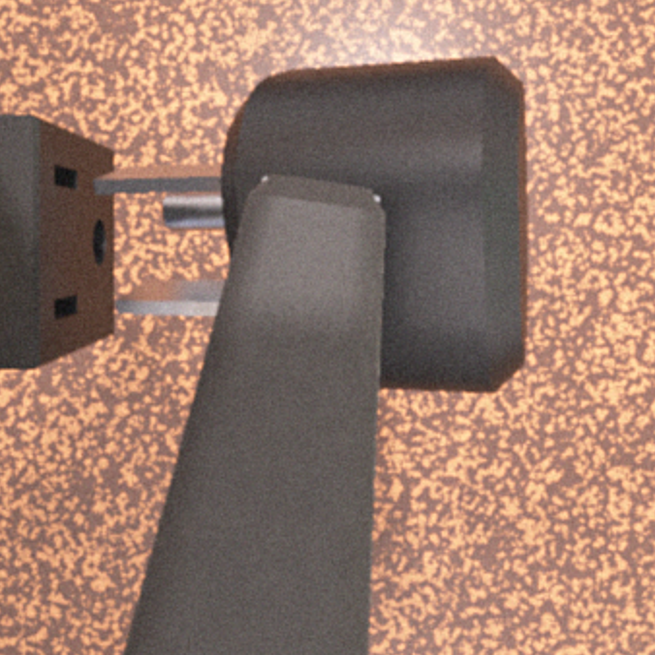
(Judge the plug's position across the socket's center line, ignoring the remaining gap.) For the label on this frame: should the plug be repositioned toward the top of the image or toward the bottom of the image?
Bottom
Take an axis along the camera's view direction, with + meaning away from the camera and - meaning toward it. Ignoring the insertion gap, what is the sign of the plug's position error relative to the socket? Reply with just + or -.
+
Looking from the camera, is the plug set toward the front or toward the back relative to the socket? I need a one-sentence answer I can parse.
It is set toward the back.
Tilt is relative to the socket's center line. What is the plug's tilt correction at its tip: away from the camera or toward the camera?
The tip needs 17° toward the camera.
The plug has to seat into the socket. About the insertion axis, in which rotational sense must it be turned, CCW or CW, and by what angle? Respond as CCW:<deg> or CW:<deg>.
CW:17
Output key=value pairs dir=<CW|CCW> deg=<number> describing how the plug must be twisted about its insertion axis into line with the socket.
dir=CW deg=17
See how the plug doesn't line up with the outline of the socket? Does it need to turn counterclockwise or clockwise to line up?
clockwise
